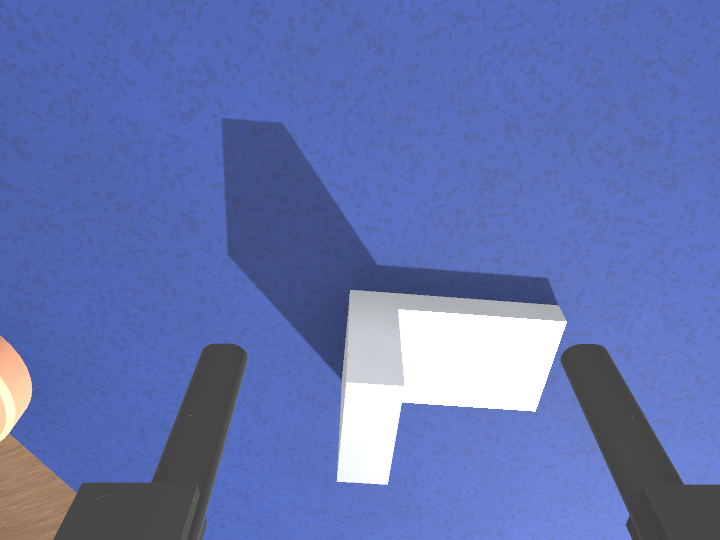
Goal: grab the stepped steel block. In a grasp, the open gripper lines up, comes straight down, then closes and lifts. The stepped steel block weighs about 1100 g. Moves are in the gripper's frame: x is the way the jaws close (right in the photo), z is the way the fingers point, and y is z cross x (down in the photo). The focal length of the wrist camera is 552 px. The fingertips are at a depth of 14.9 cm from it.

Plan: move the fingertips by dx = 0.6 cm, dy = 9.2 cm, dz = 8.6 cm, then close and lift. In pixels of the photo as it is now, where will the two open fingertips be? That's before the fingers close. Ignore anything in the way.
(312, 383) and (484, 383)

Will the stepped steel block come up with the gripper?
Yes

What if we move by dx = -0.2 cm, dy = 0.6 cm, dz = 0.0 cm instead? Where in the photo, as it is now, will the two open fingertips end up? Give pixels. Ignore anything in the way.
(245, 370) and (550, 370)

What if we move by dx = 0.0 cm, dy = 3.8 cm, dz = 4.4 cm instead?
(280, 354) and (505, 355)

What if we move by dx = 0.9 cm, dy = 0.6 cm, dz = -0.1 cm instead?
(282, 375) and (589, 375)

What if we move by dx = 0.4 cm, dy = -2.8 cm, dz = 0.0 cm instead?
(251, 267) and (596, 267)

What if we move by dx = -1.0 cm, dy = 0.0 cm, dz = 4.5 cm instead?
(242, 268) and (489, 268)

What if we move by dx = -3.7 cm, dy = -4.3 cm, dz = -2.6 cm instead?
(3, 269) and (445, 269)

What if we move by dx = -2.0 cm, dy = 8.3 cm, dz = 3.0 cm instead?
(233, 465) and (445, 466)

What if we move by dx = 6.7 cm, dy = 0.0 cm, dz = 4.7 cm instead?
(468, 264) and (715, 264)
